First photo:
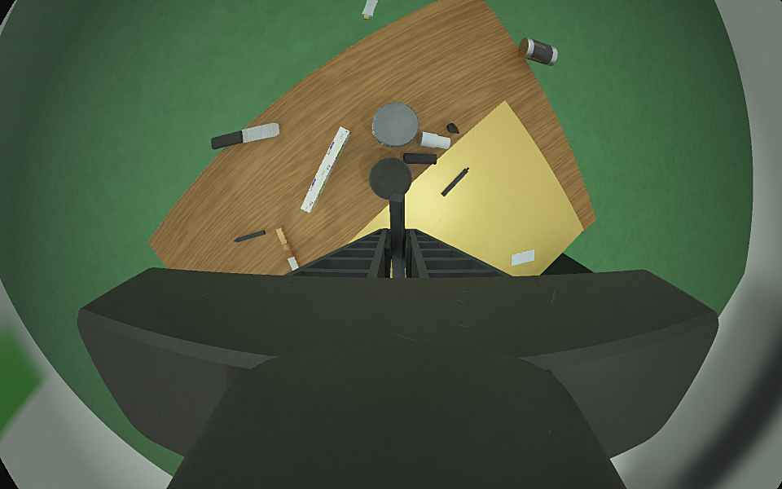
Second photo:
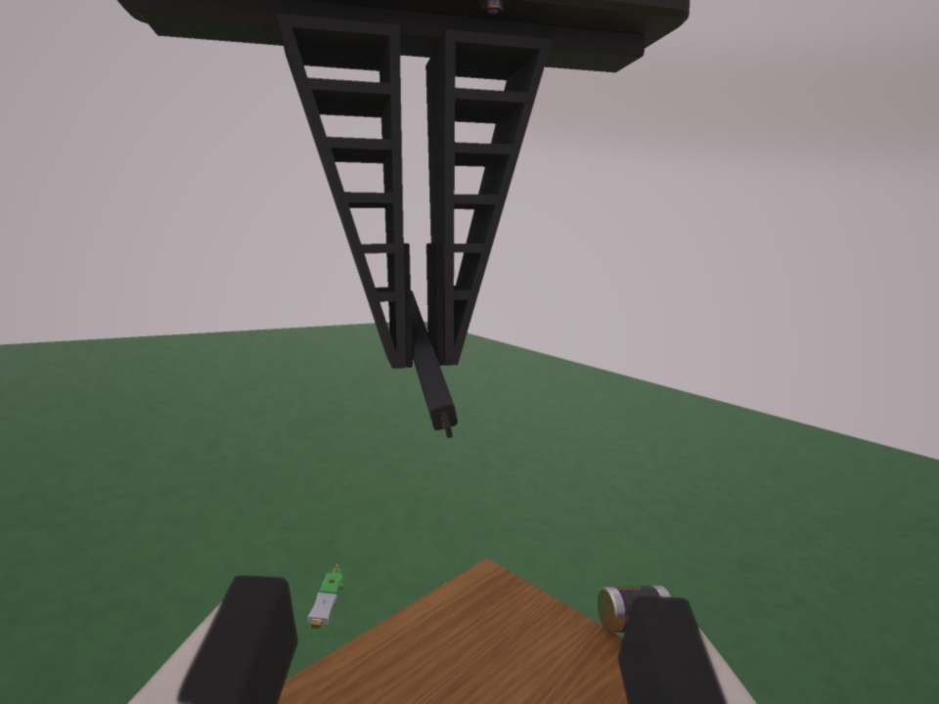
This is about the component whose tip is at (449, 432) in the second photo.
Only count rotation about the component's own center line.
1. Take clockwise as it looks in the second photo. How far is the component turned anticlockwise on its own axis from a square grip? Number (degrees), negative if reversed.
12.7
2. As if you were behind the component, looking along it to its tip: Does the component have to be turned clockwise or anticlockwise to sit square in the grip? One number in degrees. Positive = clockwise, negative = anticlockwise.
-12.7
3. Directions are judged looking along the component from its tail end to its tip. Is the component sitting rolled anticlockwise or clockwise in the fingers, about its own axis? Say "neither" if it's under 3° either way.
Clockwise
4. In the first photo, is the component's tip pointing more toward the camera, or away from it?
Away
